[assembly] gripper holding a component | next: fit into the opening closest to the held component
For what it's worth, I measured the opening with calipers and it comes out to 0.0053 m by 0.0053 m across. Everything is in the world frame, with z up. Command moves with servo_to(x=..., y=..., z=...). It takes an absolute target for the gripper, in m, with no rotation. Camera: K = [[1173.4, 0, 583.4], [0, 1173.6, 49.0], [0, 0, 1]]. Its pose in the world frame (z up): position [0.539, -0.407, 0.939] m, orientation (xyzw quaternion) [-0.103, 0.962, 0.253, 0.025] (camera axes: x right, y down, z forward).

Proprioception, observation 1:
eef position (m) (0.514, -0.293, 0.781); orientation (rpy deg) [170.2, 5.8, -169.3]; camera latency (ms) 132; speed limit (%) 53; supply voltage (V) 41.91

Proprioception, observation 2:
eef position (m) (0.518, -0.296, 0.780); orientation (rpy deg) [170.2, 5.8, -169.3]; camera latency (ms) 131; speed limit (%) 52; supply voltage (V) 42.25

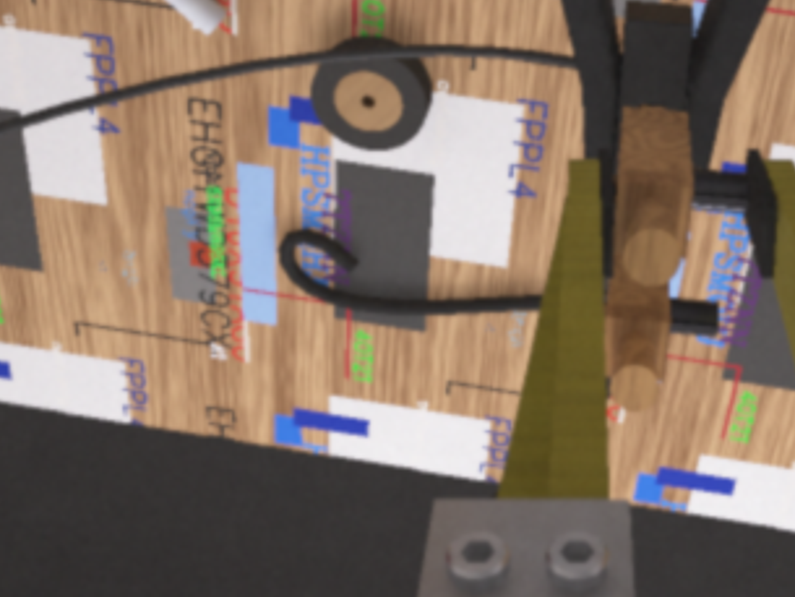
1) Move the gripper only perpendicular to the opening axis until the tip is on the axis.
servo_to(x=0.517, y=-0.293, z=0.781)

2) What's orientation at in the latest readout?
[170.2, 5.8, -169.3]
